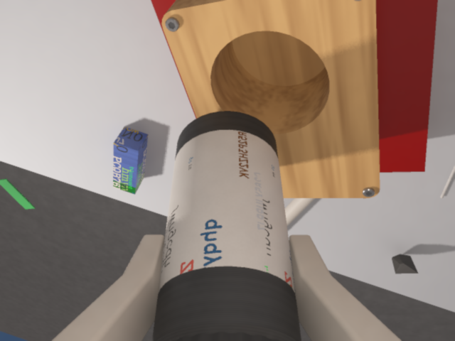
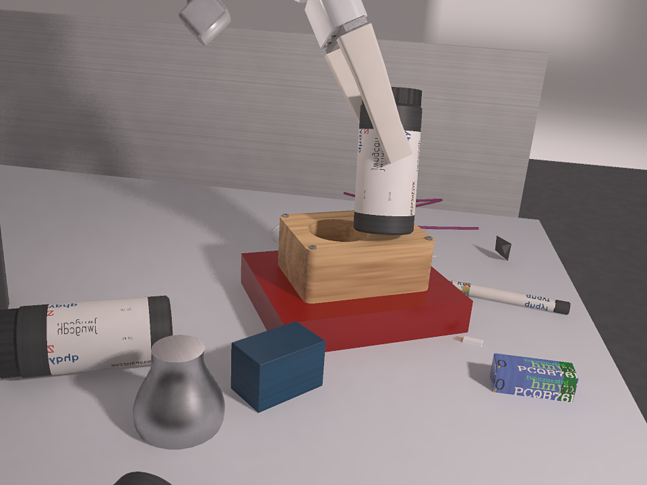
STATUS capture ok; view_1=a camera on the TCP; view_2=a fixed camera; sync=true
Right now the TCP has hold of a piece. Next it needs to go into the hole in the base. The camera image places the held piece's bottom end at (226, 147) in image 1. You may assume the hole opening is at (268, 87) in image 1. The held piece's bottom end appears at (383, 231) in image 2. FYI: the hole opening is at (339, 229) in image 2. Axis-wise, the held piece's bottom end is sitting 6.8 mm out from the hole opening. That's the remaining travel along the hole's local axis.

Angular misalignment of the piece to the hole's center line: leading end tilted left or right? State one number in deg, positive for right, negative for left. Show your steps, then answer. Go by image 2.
Leading end at (383, 231)
50 mm back along its center line: (387, 170)
If it were straight, that would be at (389, 173)
The difference has a component of 1.9 px left
At about 1.24 px/mm, that's 1.9 / 1.24 = 1.5 mm
Its tail end leans asin(1.5 / 50) = 2° that way, so its leading end points right
Answer: 2

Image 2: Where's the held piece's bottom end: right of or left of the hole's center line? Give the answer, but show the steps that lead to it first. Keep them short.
Leading end at (383, 231), hole at (339, 229)
Gap along the axis ≈ 6.8 mm
Pushed straight in, it lands at (382, 238)
Its miss has a component of 43.6 px right
Scale that way ≈ 1.19 px/mm
Offset = 43.6 / 1.19 = 36.6 mm
Answer: right

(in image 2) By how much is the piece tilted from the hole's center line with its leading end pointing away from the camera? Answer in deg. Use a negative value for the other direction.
-14

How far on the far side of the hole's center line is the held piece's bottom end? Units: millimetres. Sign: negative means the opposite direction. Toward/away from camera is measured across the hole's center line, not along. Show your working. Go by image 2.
Image 2: leading end at (383, 231), hole at (339, 229)
Image 1: leading end at (226, 147), hole at (268, 87)
Let g be the gap along the axis, d the offset away from image 2's camera, and s the offset to the right in image 2
s ≈ 36.8 mm
In image 2 it looks 1.8 mm out along the axis: 0.94 g + 0.35 d - 0.01 s = 1.8
In image 1 it looks -11.2 mm across the axis (right is positive): 1.0 d + 0.01 s = -11.2
Solving: g = 6.6 mm, d = -11.6 mm
Answer: -11.6
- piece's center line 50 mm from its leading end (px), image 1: (226, 228)
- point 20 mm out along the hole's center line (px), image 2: (341, 207)
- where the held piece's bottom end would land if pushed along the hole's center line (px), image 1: (229, 139)
